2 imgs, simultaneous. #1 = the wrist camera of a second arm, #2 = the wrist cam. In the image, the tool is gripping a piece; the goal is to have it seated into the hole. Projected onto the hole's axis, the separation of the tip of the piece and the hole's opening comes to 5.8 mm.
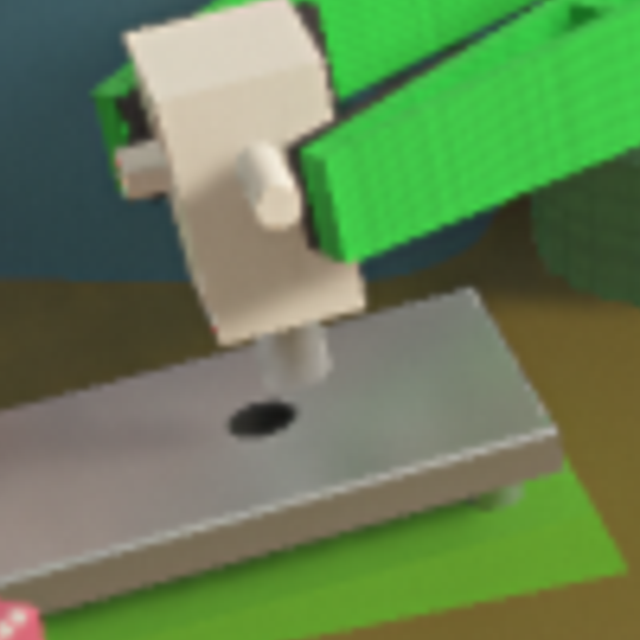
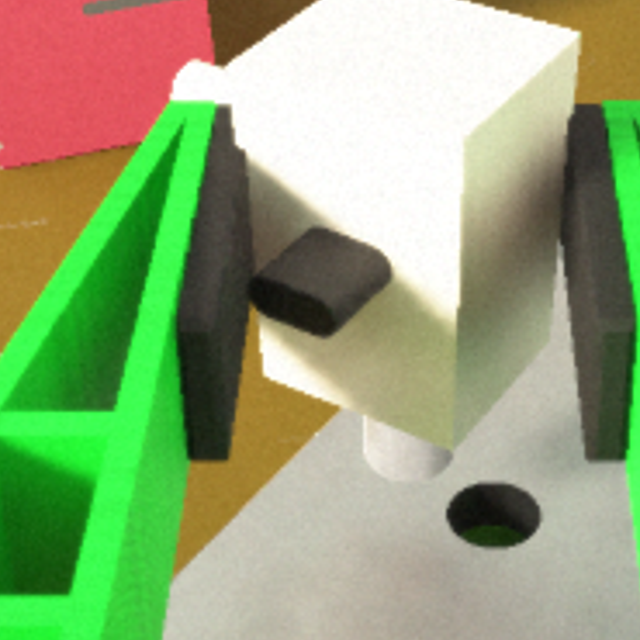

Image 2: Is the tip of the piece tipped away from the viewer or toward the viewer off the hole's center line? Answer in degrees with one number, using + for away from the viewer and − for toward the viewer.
-0.1
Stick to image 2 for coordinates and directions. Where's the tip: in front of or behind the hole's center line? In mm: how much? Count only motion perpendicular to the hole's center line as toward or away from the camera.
in front, 1 mm
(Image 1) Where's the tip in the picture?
(295, 374)
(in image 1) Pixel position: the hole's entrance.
(262, 419)
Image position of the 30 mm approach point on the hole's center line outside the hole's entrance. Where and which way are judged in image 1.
(187, 100)
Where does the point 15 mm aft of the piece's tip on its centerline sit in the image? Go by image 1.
(259, 214)
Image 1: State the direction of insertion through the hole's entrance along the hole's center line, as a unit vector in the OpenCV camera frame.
[0.14, 0.84, 0.53]
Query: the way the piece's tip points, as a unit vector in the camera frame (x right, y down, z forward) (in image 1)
[0.14, 0.84, 0.53]
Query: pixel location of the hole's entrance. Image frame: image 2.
(493, 514)
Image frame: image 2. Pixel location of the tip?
(409, 452)
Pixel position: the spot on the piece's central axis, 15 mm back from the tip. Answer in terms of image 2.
(408, 264)
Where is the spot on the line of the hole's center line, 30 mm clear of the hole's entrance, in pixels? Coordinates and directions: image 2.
(505, 131)
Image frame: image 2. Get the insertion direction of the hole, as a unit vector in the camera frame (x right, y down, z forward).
[0.00, 0.85, 0.53]
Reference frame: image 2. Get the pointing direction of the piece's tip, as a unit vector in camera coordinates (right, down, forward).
[0.00, 0.85, 0.53]
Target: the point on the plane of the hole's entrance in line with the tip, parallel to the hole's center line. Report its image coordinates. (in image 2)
(409, 518)
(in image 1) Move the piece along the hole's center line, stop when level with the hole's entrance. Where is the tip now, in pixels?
(309, 433)
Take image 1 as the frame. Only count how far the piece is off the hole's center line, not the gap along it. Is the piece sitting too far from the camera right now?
No
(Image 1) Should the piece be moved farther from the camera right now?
Yes
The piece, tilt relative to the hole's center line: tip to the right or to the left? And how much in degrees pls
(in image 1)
0.0°
